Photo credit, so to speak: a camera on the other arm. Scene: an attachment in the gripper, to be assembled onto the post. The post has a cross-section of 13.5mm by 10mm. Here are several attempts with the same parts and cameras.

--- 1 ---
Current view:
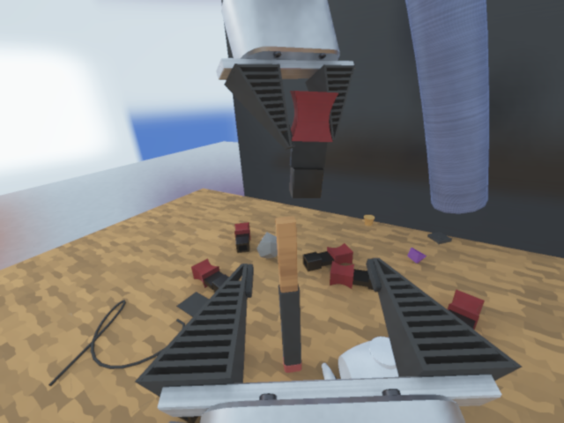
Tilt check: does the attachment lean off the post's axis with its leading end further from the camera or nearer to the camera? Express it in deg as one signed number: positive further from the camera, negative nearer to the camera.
0

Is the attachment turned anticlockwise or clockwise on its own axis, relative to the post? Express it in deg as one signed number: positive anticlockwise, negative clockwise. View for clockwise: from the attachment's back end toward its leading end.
-1
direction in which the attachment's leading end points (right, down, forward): [-0.04, 0.90, 0.43]

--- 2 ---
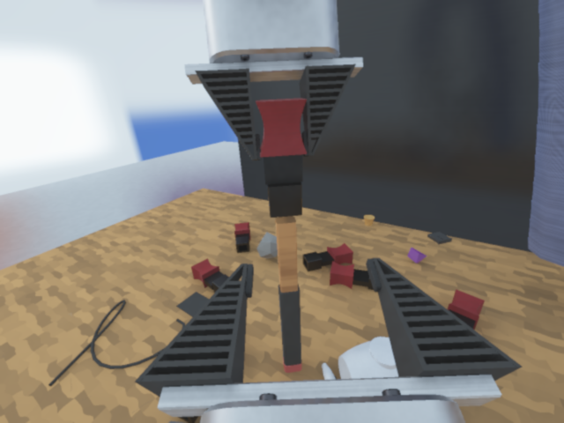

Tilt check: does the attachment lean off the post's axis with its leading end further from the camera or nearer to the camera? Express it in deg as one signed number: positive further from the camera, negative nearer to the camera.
1

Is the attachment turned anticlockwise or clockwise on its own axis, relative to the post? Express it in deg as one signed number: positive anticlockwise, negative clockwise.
-2
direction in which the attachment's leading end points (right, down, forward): [0.05, 0.90, 0.44]
